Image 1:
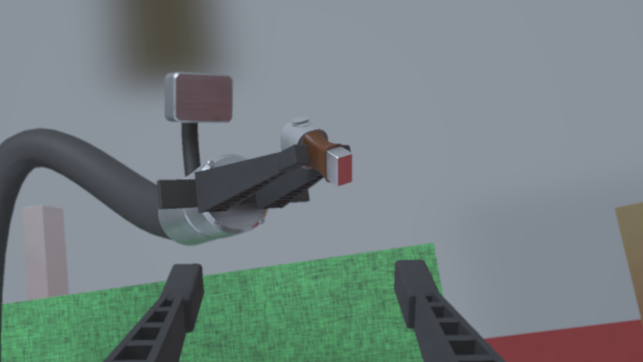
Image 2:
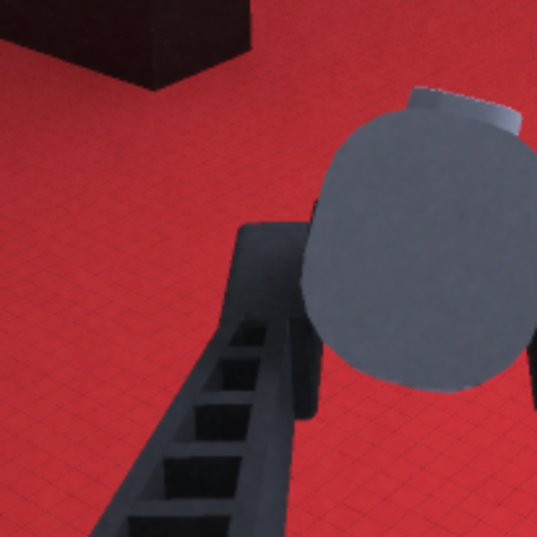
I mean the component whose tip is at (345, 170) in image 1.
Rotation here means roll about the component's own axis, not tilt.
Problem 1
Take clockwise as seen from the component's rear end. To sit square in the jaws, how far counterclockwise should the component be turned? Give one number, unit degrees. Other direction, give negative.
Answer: 15
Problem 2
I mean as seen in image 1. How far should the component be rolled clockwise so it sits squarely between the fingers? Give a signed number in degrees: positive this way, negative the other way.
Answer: 15
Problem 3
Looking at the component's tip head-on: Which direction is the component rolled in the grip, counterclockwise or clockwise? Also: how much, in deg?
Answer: 15 degrees counterclockwise
